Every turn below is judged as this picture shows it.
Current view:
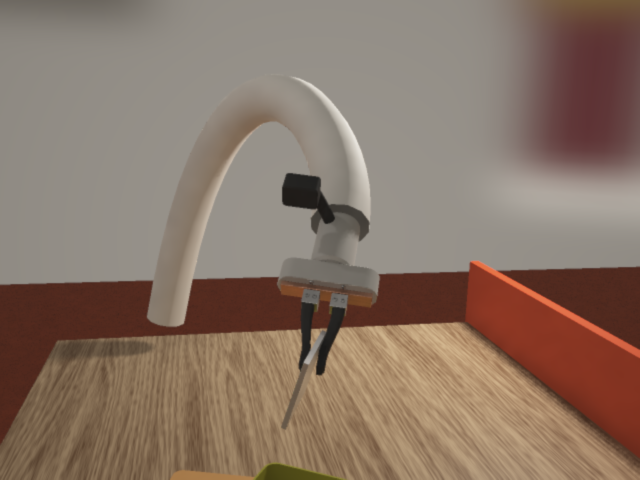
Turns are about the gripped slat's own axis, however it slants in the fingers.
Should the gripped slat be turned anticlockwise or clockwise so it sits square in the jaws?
anticlockwise
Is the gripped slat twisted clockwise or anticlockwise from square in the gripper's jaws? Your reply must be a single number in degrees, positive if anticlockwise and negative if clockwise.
-12
